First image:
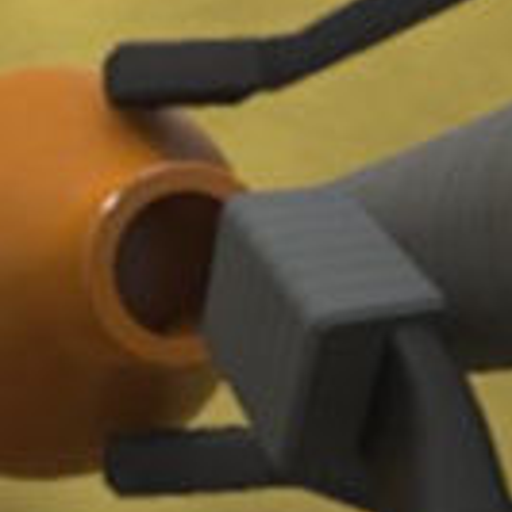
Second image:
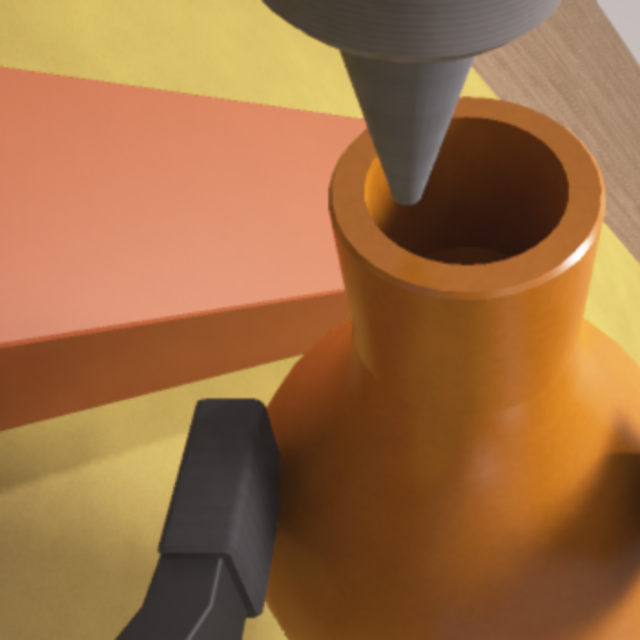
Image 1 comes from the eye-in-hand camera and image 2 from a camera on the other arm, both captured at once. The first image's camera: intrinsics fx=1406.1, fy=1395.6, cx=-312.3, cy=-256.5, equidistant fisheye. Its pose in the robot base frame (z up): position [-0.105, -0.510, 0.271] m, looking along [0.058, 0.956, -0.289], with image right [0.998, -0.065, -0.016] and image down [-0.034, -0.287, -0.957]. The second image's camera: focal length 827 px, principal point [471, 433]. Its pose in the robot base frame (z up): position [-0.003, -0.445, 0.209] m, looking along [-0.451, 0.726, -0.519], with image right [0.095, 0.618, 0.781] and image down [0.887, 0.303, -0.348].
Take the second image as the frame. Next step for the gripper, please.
Tilt the grasped dropper's rear end 4° left, pivoting on its tip. Shift the grasped dropper 4.5 mm right and 4.5 mm farther from the camera. Then guide it straight in.
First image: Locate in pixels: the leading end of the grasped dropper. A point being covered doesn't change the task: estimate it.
[242, 303]
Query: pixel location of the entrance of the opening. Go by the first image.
[185, 265]
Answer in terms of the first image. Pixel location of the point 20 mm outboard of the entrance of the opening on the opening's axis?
[260, 259]
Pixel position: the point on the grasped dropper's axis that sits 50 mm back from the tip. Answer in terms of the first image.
[485, 248]
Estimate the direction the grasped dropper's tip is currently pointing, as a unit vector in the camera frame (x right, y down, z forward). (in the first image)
[0.03, 0.44, 0.90]
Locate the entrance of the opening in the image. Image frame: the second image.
[467, 186]
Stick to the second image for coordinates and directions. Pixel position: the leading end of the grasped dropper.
[406, 194]
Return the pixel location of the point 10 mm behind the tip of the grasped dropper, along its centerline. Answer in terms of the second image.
[407, 68]
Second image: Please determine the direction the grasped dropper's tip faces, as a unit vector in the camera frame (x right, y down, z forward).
[-0.07, 0.52, 0.85]
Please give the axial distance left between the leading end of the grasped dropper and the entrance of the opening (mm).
3.8 mm
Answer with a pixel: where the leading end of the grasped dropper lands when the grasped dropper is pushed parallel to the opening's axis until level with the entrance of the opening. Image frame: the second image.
[409, 232]
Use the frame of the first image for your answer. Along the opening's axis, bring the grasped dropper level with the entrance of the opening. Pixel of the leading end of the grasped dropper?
[228, 303]
